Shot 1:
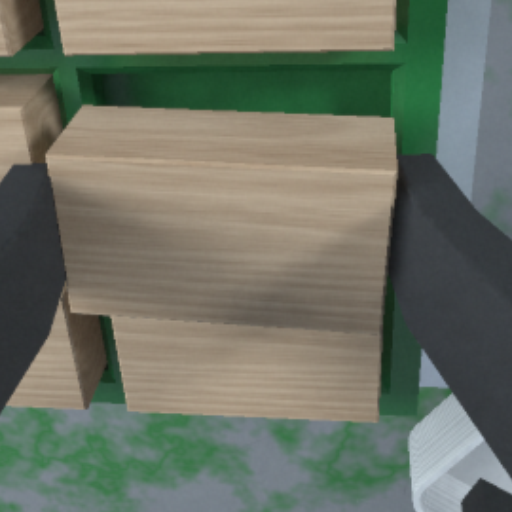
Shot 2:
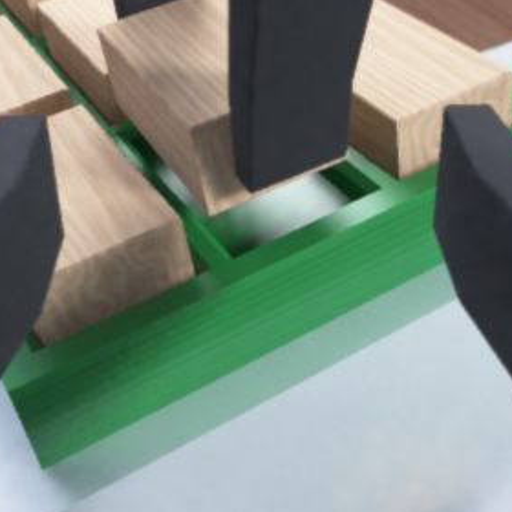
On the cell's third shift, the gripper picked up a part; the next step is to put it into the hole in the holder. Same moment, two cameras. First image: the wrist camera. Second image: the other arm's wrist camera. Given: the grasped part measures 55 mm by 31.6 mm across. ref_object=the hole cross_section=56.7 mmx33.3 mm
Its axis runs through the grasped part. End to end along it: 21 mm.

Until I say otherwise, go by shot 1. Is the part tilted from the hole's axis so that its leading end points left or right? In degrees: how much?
0 deg

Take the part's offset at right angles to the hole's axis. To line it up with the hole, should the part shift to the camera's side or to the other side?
the camera's side

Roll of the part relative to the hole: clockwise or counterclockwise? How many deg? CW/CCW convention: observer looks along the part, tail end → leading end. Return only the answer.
Clockwise, 3 deg

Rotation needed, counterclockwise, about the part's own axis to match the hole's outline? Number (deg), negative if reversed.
+3

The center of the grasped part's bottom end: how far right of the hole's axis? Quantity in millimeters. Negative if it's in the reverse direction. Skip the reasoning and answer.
+0.5
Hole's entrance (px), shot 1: (242, 157)
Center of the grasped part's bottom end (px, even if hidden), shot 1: (236, 189)
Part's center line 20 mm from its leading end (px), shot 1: (220, 247)
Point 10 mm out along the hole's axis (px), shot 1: (235, 181)
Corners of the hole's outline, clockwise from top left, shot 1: (87, 77), (394, 74), (387, 233), (112, 229)
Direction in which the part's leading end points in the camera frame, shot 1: [0.13, -0.52, 0.84]
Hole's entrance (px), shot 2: (238, 158)
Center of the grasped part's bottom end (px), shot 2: (223, 130)
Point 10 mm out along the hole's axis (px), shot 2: (231, 121)
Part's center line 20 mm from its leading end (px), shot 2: (207, 50)
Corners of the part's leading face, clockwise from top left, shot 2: (119, 105), (233, 62), (345, 159), (211, 216)
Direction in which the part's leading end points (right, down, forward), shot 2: [0.14, 0.80, 0.58]
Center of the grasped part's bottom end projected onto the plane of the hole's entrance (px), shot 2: (230, 162)
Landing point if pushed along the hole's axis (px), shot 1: (242, 167)
